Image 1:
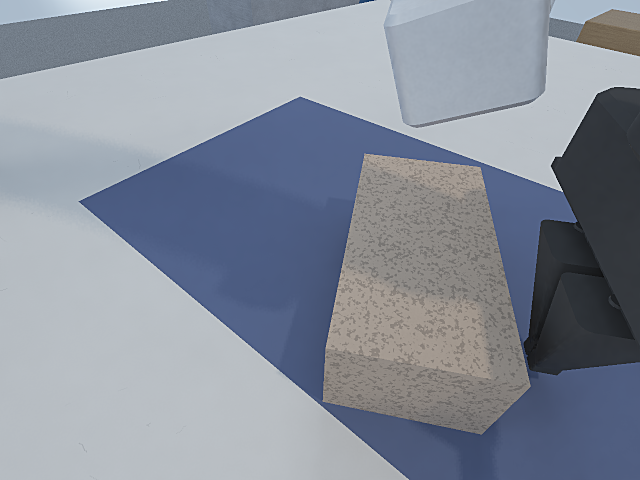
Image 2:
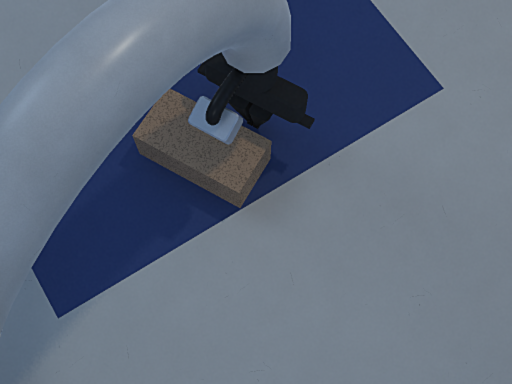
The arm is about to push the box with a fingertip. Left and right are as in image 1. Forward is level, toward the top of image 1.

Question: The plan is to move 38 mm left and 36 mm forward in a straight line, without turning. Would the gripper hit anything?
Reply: Yes
